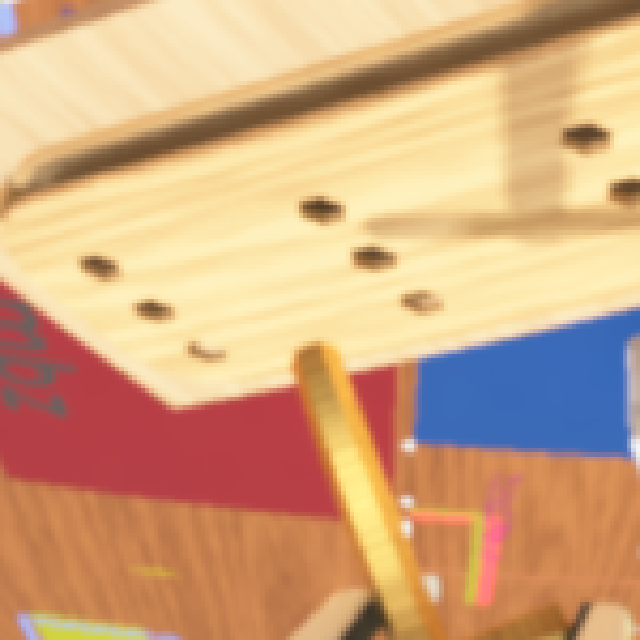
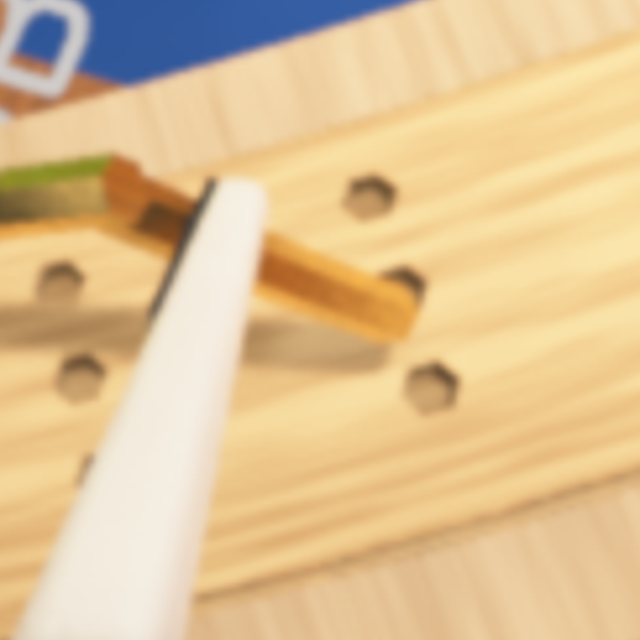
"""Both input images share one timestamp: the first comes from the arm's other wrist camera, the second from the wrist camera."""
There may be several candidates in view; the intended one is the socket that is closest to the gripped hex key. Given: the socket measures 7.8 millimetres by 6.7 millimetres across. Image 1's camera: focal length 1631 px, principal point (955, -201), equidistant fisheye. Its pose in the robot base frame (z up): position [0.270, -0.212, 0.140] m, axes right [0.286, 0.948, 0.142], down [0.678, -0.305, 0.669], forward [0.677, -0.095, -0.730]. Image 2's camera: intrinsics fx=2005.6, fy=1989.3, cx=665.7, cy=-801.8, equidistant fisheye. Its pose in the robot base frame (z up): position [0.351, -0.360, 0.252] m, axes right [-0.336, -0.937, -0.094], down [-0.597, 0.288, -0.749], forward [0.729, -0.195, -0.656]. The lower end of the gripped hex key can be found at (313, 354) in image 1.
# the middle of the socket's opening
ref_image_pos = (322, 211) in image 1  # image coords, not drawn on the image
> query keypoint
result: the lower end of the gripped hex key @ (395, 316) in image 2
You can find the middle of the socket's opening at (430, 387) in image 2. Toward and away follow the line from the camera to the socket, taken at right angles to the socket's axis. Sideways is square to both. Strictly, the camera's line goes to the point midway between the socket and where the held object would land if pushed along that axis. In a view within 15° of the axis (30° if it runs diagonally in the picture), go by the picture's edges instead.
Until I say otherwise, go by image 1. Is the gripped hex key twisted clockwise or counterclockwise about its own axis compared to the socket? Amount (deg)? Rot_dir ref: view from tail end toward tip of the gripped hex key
Clockwise, 17°
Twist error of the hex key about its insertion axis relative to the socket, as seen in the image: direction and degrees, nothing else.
clockwise 17°
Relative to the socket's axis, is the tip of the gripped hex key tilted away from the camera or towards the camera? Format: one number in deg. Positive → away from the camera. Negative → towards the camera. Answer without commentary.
10
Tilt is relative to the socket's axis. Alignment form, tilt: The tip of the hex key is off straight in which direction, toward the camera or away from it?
The tip is off straight by 10° away from the camera.
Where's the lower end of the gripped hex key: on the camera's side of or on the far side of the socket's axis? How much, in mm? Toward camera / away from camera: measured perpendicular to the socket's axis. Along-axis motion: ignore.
Far side, 3 mm
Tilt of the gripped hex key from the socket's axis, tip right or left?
Left
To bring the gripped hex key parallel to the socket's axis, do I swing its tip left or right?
Right
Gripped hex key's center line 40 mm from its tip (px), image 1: (404, 607)
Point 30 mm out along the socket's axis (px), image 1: (303, 401)
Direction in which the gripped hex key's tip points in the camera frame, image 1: [-0.50, -0.56, 0.67]
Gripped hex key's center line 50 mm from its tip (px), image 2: (99, 193)
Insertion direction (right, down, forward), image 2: [0.09, 0.75, 0.66]
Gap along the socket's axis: 21 mm
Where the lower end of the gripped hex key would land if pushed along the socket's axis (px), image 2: (432, 365)
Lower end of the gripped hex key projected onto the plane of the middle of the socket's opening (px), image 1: (326, 222)
